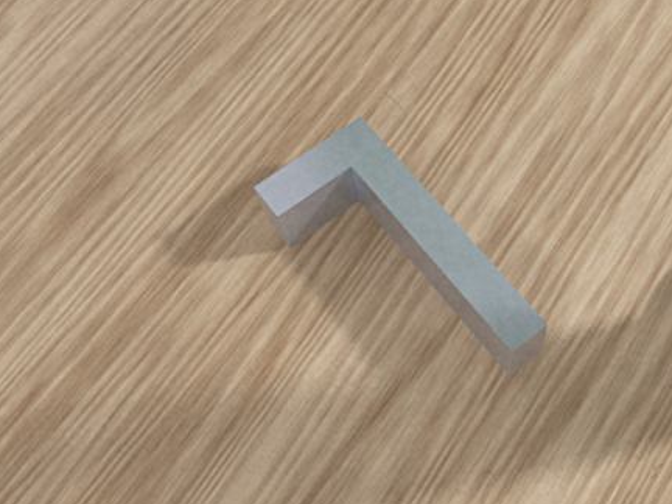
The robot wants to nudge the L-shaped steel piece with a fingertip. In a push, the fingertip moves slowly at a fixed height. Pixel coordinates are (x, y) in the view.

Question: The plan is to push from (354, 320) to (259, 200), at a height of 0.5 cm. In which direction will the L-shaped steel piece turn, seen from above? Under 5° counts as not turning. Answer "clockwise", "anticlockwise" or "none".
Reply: clockwise
